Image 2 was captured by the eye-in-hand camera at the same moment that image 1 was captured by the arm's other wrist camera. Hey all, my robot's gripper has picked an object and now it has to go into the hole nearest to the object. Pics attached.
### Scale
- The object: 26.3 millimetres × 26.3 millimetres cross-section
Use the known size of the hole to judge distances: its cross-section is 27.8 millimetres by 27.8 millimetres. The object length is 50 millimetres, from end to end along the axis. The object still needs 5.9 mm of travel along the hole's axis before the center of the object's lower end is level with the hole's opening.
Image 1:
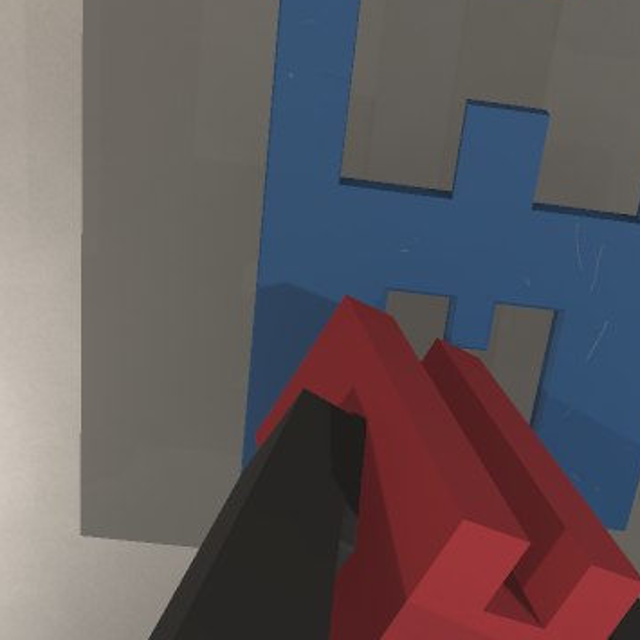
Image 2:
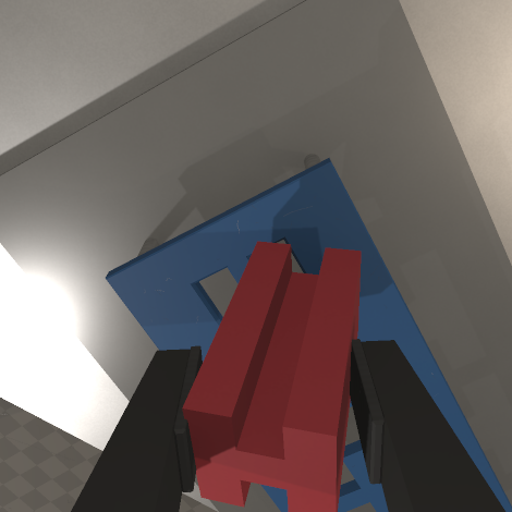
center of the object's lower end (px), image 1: (370, 394)
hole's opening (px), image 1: (461, 378)
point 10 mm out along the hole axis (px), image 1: (464, 412)
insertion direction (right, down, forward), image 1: [-0.02, -0.33, 0.94]
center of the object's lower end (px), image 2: (309, 286)
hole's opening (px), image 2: (263, 301)
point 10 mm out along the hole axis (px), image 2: (263, 323)
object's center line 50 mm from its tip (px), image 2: (261, 470)
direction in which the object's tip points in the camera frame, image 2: [0.23, -0.47, 0.85]
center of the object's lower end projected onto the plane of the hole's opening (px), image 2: (307, 275)
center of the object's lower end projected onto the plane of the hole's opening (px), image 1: (372, 375)

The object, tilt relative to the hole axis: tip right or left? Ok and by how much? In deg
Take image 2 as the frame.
right, 15 degrees

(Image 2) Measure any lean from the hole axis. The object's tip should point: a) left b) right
a

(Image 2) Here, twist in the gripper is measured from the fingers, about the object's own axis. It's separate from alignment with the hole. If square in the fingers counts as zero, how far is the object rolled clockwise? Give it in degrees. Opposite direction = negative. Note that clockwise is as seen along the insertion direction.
-1

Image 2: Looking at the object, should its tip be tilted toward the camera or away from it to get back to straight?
away

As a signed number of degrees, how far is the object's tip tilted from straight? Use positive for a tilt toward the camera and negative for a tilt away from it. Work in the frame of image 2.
+8°

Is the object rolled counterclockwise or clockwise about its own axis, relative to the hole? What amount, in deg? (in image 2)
clockwise, 26 degrees

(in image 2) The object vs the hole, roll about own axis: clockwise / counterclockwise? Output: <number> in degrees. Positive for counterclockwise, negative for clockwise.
-26

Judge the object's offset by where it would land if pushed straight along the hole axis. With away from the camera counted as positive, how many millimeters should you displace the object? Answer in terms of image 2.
7 mm

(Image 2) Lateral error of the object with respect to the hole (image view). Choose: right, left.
Right
